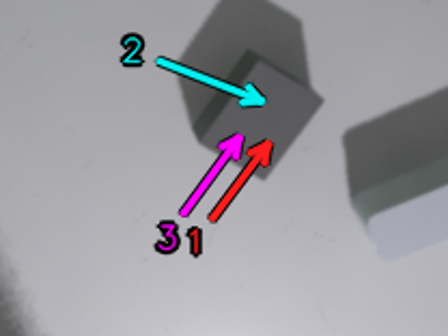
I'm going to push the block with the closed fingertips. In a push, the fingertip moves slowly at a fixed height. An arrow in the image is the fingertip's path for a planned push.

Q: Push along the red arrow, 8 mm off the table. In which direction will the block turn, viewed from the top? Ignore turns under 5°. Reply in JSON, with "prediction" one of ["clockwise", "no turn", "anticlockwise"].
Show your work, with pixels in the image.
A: The push goes from [212, 218] to [267, 144].
In the image, it goes mostly up.
The center of mass is at [255, 114].
The push's line passes right of the center of mass.
Pushing up, right of the center of mass, turns it counterclockwise.
Answer: {"prediction": "anticlockwise"}
